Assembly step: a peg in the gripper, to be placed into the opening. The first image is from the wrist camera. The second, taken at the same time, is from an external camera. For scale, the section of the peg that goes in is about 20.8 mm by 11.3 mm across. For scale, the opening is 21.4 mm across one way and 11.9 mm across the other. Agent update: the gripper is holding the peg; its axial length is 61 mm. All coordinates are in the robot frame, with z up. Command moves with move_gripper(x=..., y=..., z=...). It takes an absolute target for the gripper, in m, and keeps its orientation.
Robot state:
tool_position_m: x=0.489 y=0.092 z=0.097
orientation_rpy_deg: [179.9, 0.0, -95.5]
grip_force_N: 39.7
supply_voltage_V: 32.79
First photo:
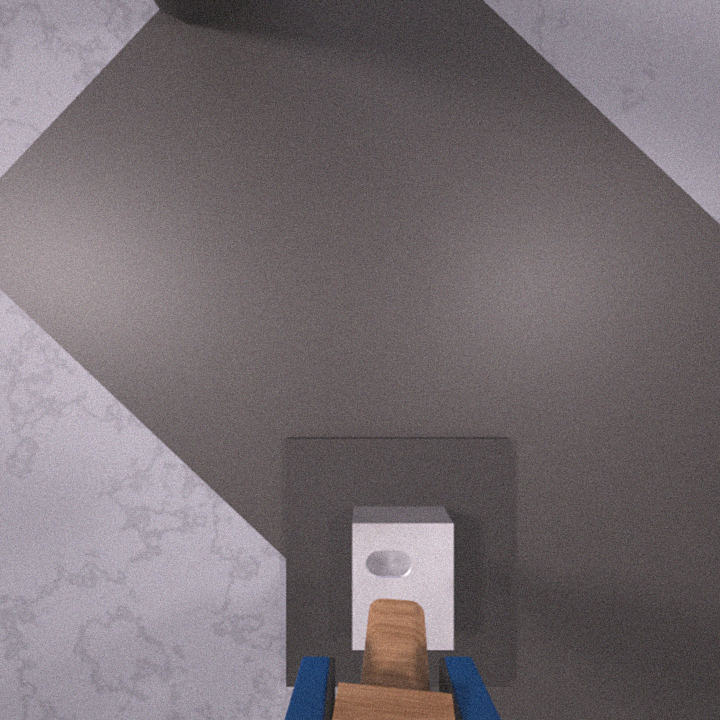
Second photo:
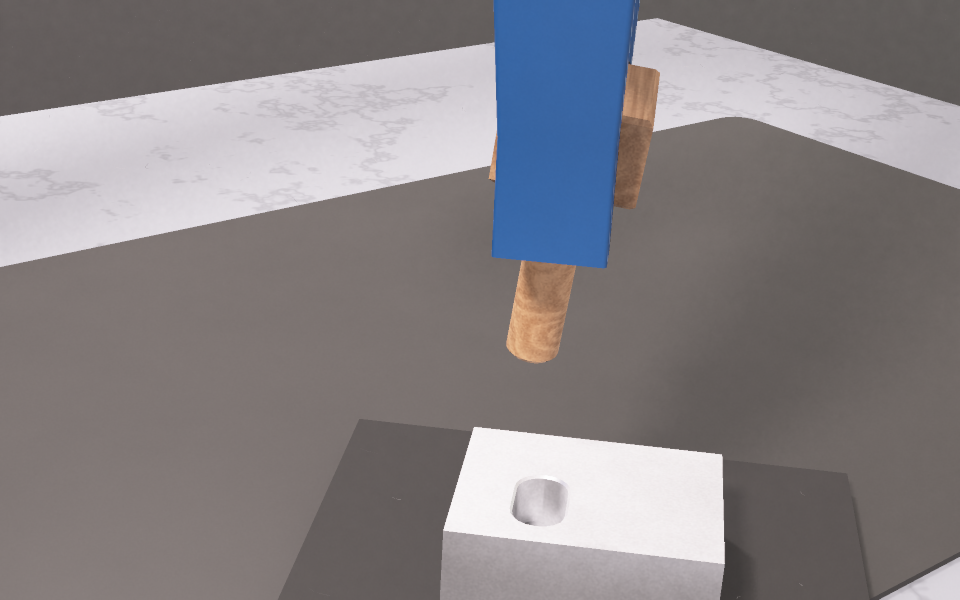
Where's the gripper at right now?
x=0.489 y=0.092 z=0.097

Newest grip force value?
39.7 N
